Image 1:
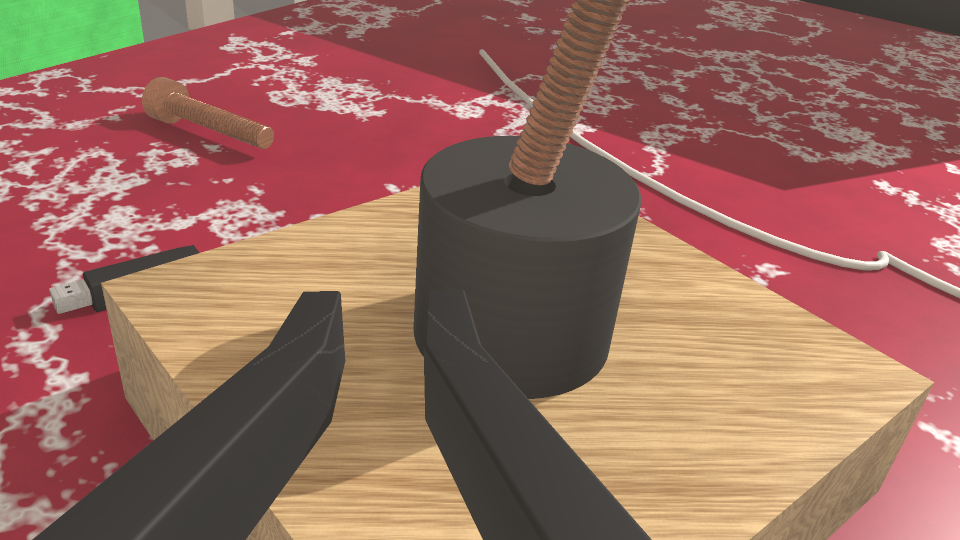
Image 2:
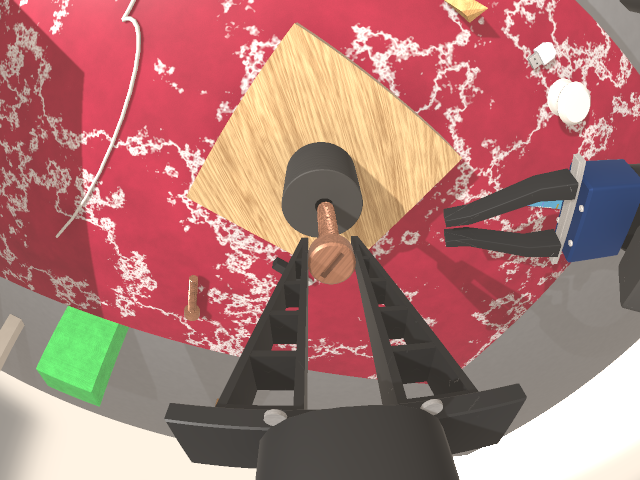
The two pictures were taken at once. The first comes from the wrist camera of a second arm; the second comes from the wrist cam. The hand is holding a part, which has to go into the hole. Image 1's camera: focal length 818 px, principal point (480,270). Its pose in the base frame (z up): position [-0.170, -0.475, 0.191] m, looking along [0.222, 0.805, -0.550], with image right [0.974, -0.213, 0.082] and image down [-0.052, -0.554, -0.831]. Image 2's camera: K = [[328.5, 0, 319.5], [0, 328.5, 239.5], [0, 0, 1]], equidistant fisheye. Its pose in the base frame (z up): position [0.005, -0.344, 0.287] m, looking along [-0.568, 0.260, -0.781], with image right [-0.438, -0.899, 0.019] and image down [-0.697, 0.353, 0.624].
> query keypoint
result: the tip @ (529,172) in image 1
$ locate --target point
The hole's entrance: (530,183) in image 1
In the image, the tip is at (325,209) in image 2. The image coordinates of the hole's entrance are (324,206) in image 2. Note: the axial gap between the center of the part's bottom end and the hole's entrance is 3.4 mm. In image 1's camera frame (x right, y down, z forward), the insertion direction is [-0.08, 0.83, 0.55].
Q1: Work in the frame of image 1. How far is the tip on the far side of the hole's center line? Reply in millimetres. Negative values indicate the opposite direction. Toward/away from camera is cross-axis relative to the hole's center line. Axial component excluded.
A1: -1
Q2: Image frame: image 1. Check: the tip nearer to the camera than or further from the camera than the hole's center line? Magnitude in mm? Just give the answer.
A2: nearer, 1 mm
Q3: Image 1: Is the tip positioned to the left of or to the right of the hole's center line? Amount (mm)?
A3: 0 mm
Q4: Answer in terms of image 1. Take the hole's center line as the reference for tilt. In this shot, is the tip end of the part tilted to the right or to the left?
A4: It's tilted to the left.
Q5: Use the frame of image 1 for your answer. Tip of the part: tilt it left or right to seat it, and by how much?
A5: Right by 14°
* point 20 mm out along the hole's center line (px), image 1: (539,110)
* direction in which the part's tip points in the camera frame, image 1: [-0.31, 0.76, 0.57]
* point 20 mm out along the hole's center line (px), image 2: (325,223)
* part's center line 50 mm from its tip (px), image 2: (329,240)
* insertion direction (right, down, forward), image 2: [-0.02, -0.62, 0.78]
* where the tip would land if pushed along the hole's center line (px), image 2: (325,206)
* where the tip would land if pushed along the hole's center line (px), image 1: (528,184)
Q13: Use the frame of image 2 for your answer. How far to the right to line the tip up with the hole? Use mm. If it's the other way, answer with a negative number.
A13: -1
